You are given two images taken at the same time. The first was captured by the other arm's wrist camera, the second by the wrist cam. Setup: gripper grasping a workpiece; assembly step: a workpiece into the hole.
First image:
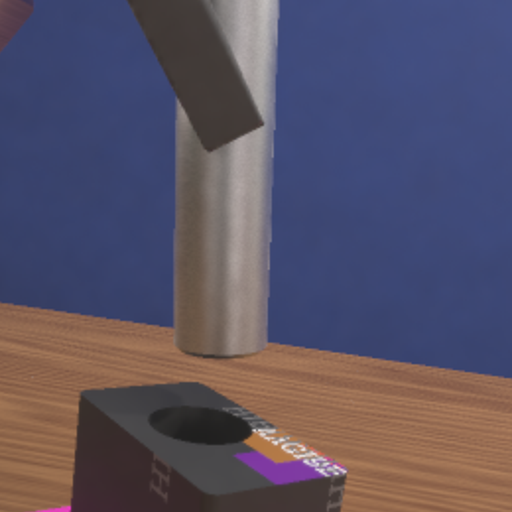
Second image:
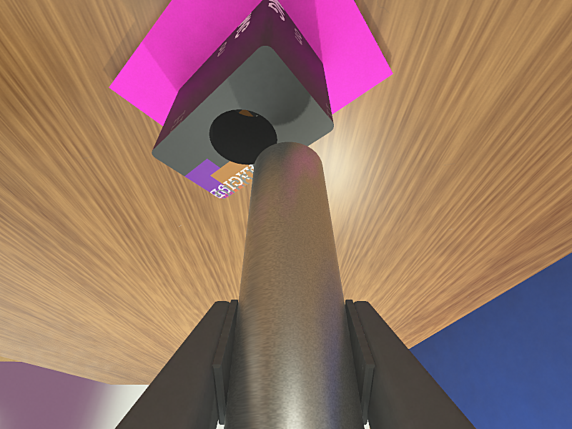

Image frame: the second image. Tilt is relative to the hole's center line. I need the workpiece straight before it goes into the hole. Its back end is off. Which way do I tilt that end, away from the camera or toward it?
Away from the camera.

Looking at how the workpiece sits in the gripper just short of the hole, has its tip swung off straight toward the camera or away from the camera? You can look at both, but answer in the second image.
Its tip has swung 5.6° away from the camera.

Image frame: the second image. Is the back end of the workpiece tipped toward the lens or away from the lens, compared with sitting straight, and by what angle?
Toward the lens, 5.6°

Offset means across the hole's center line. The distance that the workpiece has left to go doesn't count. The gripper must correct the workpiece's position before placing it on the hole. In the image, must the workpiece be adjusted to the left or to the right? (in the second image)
To the left
